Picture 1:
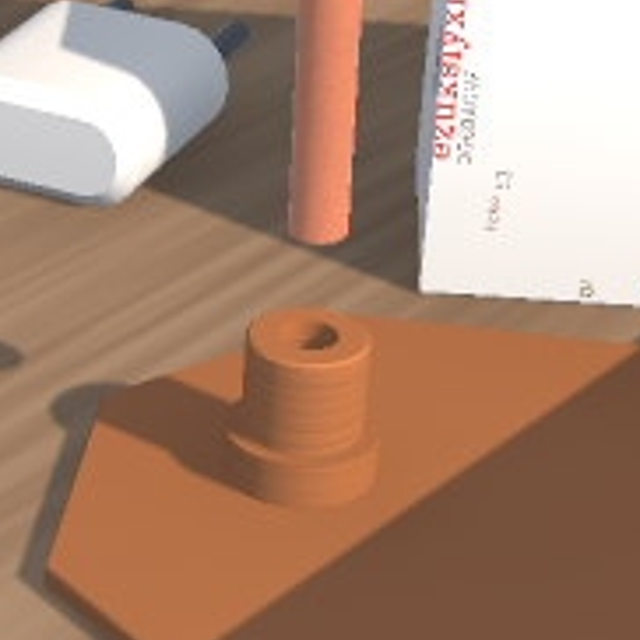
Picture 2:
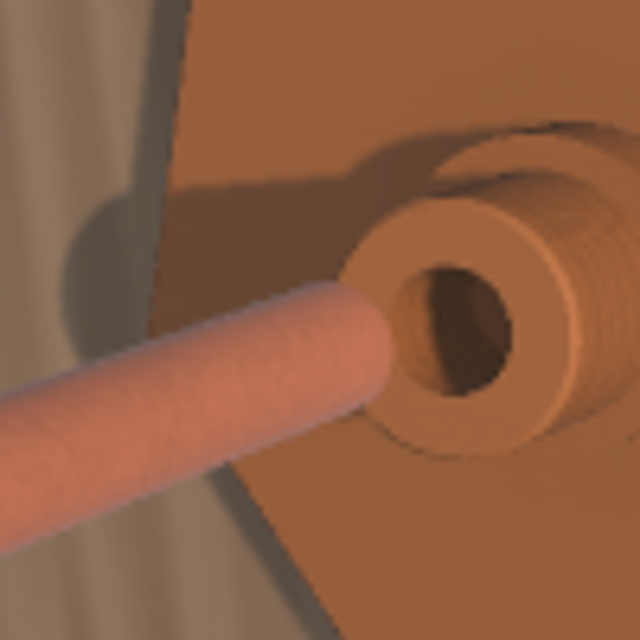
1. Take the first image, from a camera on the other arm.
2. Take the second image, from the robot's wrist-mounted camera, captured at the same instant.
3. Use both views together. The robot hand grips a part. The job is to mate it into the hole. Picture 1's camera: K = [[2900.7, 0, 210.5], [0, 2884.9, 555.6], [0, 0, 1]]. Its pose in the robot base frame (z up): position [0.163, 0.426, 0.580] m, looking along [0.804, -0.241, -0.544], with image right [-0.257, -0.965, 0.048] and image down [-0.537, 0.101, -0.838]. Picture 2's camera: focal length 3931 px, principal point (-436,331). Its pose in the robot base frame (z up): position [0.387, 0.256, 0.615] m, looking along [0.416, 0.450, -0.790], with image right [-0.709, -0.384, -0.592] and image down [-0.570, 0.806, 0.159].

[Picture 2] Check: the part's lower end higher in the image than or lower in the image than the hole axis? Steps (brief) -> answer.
Tip at (331,347), hole at (449,331)
Gap along the axis ≈ 12.7 mm
Pushed straight in, it lands at (435,308)
Its miss has a component of 25.8 px toward the top of the picture
Scale that way ≈ 18.73 px/mm
Offset = 25.8 / 18.73 = 1.4 mm
So: Higher
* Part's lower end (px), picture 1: (317,230)
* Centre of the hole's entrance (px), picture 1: (308,335)
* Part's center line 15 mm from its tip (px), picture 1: (324,108)
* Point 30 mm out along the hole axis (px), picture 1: (326,94)
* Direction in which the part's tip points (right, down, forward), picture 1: [-0.03, 0.84, 0.54]
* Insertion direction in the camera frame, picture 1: [-0.05, 0.84, 0.54]
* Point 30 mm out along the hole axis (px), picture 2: (187,431)
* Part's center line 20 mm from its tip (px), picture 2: (139,420)
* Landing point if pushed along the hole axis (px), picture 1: (310,329)
